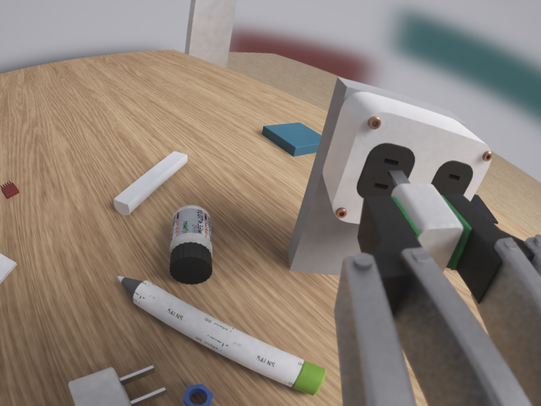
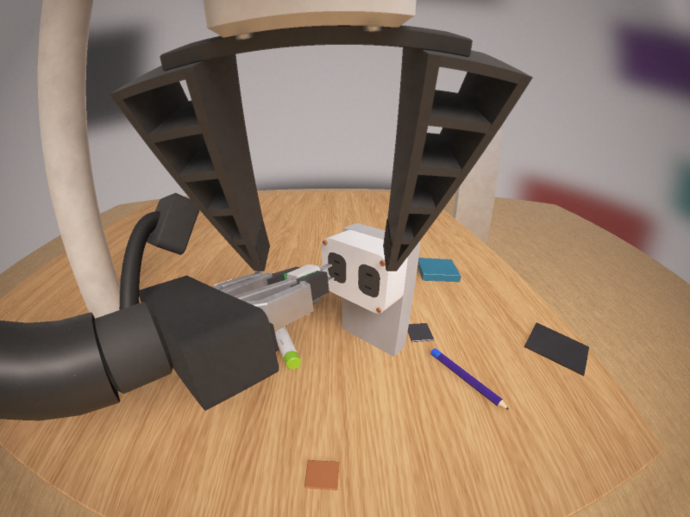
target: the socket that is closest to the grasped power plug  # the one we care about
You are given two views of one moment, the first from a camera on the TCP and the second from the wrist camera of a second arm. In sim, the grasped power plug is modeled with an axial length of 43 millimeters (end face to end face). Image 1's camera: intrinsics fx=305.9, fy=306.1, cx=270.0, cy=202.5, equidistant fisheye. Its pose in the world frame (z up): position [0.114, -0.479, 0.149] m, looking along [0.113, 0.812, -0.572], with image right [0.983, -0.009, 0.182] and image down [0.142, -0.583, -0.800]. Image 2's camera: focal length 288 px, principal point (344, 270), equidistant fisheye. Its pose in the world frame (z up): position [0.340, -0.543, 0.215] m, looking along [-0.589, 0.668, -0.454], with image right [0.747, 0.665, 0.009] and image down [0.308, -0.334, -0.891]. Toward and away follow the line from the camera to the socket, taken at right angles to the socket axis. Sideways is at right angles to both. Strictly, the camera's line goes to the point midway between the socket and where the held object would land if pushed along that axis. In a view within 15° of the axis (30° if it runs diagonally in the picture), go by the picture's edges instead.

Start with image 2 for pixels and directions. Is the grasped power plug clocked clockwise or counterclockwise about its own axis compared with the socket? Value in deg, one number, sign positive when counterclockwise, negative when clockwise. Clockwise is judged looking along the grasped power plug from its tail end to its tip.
+12
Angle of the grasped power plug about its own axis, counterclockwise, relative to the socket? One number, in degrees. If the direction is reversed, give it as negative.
+12
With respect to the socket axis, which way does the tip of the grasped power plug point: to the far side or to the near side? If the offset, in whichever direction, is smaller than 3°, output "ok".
ok
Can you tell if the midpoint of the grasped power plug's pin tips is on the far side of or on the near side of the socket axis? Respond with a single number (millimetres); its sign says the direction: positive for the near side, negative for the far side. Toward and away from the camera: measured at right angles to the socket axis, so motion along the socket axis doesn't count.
-0.2
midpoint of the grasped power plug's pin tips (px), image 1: (391, 184)
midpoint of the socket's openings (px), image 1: (386, 174)
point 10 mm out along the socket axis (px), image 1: (393, 186)
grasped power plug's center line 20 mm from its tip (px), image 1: (408, 213)
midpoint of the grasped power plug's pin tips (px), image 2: (330, 271)
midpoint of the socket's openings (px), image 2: (336, 268)
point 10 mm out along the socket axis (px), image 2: (329, 271)
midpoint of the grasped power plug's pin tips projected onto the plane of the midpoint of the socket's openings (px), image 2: (336, 268)
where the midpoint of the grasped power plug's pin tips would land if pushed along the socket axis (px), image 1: (385, 175)
